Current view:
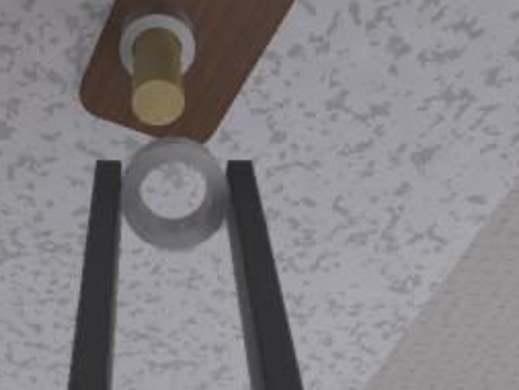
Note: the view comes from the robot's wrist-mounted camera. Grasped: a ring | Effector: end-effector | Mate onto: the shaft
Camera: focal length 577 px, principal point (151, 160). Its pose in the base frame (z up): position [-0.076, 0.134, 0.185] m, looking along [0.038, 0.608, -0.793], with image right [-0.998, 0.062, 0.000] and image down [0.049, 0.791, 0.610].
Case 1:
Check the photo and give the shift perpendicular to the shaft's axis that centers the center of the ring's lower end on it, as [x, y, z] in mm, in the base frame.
[3.1, -4.6, 0.0]

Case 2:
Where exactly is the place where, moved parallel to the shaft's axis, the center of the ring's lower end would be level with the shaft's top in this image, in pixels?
(170, 116)

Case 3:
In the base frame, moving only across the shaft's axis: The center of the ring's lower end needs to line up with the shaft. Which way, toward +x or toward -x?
+x

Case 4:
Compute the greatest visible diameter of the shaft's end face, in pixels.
53 px

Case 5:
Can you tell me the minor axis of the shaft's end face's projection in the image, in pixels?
45 px

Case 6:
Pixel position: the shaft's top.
(158, 103)

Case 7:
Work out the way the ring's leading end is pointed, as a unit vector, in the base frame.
[0.03, 0.45, -0.89]

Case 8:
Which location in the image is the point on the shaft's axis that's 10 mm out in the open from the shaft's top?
(158, 123)

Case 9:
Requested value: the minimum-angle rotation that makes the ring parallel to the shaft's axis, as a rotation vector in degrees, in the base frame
[-27, 2, 0]

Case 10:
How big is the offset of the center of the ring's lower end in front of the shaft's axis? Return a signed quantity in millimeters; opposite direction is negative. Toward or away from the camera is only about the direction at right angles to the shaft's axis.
-5

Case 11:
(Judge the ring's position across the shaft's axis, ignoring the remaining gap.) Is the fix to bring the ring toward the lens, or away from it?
Toward the lens, 5 mm.

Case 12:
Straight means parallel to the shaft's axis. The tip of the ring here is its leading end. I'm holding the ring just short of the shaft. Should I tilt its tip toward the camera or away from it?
Toward the camera.

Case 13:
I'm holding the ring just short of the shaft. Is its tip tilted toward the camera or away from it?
Away from the camera.

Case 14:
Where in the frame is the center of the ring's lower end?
(173, 186)

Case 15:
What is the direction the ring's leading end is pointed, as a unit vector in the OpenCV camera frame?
[0.00, -0.19, 0.98]

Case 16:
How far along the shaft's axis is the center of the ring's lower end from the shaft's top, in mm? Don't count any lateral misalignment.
30 mm

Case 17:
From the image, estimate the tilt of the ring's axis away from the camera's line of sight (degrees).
14 degrees
